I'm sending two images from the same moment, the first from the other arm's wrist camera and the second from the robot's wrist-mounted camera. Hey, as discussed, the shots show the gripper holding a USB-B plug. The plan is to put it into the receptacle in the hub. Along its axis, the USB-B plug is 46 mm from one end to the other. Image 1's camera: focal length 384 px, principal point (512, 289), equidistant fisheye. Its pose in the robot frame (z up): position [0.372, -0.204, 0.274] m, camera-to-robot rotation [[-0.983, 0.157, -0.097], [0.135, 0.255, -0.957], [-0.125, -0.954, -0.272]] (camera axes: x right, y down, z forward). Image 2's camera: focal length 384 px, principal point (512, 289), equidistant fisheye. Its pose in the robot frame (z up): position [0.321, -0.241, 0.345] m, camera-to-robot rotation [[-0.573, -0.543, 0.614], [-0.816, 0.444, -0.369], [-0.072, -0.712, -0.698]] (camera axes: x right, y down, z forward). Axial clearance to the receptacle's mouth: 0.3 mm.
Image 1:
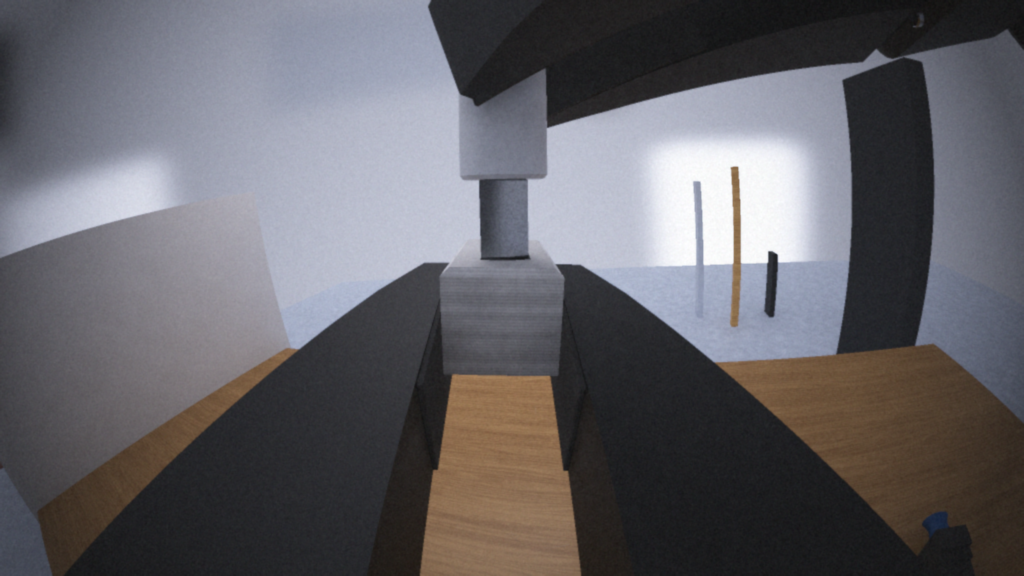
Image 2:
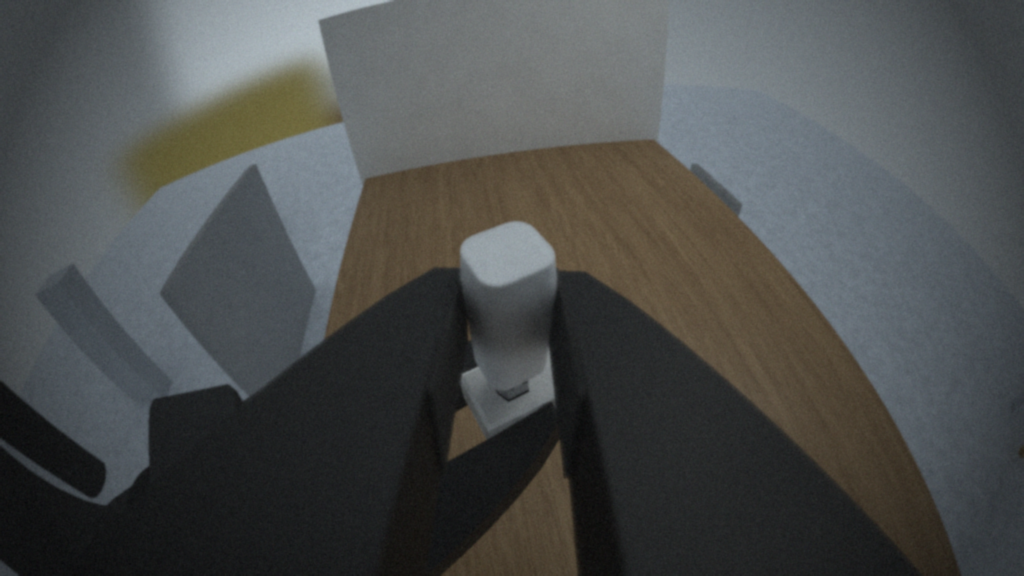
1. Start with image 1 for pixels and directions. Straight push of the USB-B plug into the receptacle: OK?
Yes. It's lined up and straight, so push it straight in.

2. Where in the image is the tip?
(504, 253)

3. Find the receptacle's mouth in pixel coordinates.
(505, 255)

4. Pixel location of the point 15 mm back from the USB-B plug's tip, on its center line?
(503, 160)

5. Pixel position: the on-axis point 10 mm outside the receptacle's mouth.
(506, 193)

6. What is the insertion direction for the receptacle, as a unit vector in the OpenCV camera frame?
[-0.02, 0.97, 0.25]

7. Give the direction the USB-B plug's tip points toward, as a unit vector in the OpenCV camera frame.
[0.01, 0.96, 0.26]

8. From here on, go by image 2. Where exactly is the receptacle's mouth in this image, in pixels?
(511, 384)

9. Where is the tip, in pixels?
(511, 383)

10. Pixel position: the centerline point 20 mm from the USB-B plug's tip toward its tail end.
(509, 341)

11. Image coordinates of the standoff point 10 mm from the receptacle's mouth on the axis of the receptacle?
(511, 366)

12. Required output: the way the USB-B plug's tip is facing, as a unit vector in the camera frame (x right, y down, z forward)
[0.01, 0.65, 0.76]

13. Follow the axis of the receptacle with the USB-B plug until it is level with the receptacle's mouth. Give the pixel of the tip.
(511, 384)

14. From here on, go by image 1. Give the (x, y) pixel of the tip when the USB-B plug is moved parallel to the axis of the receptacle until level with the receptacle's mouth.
(504, 255)
